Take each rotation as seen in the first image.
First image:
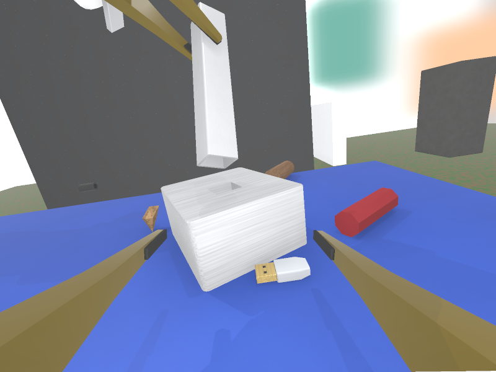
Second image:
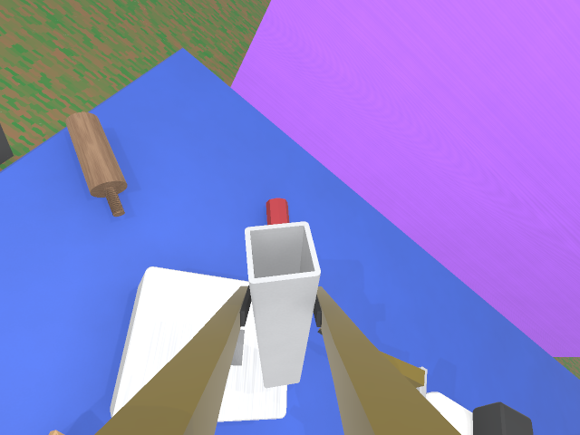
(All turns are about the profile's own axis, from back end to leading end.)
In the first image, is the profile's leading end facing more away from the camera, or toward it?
Toward
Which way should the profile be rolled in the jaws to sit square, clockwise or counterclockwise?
Counterclockwise
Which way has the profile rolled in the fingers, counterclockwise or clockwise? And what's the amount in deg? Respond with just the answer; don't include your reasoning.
8° clockwise
